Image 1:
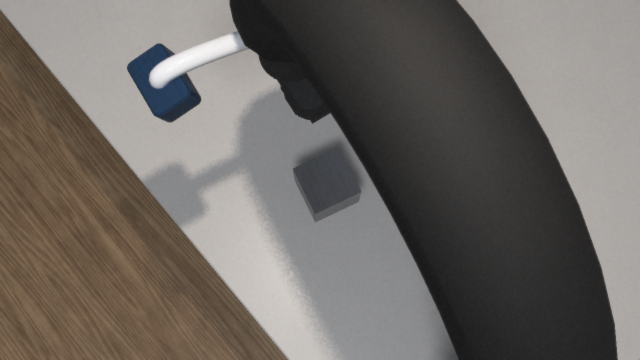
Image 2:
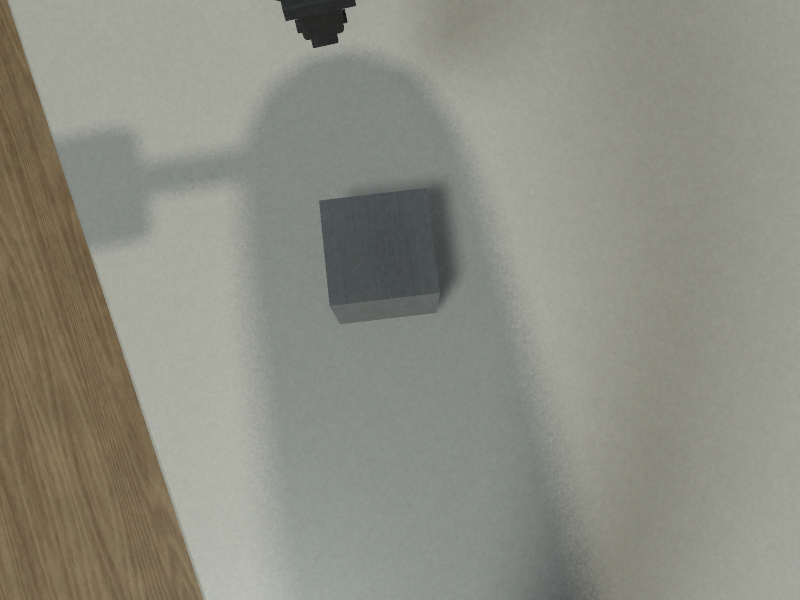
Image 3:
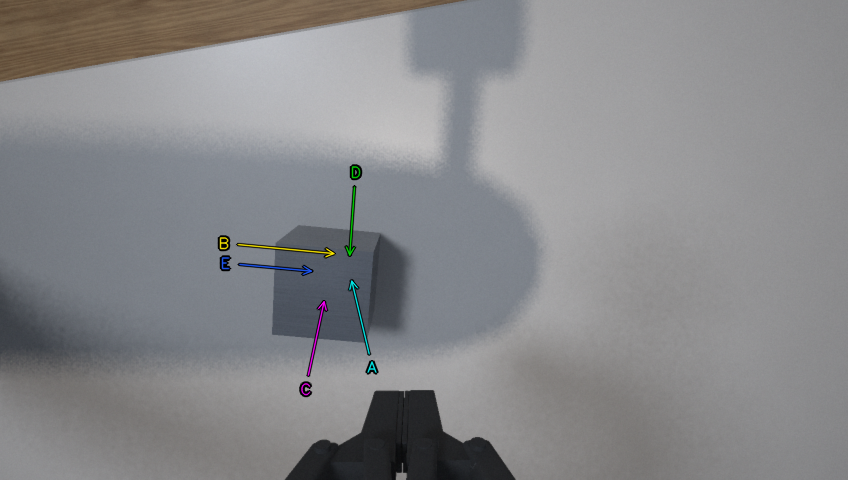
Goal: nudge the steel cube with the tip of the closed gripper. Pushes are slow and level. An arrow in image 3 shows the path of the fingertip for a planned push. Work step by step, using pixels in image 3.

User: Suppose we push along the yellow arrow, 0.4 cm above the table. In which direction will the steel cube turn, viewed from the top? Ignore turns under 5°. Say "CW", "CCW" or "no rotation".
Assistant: Center of mass: (330, 280)
Path: (237, 244) to (333, 253)
Looking along the push, its line passes 1.2 cm left of the center of mass.
Pushing on the left turns it clockwise.
Answer: CW
